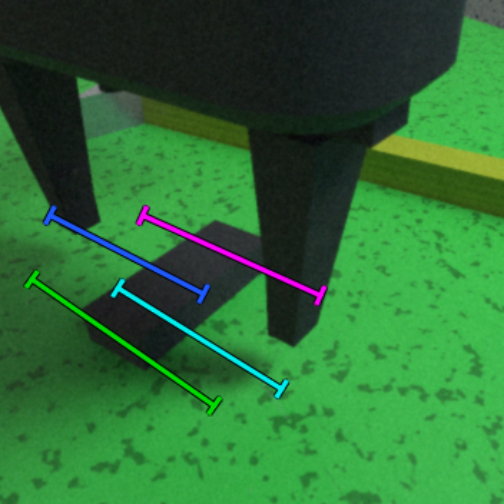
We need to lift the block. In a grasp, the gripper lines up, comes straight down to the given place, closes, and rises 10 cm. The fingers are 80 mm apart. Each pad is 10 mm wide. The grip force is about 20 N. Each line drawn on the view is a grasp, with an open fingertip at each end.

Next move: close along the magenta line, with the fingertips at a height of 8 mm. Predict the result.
It's held firmly, and lifts cleanly.
